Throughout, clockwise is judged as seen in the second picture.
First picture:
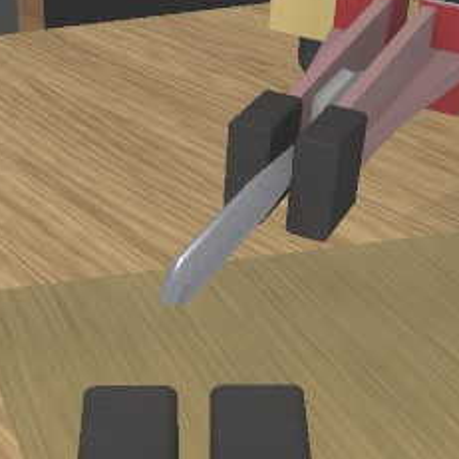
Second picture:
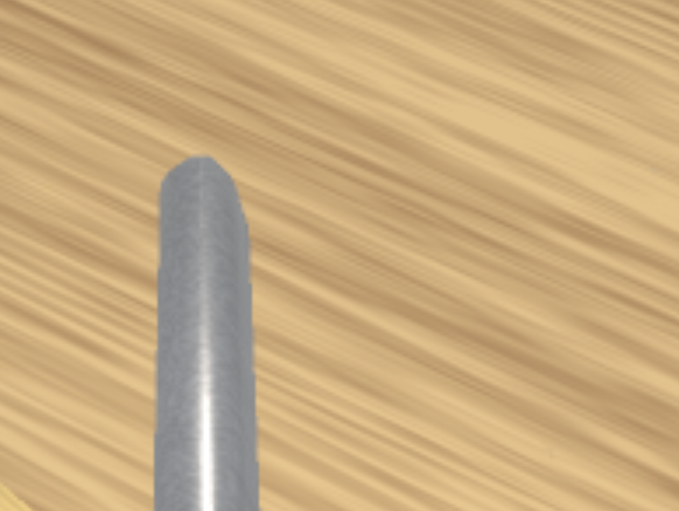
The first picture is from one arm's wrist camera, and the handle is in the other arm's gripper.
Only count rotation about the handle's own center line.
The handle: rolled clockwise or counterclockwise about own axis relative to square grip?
Counterclockwise
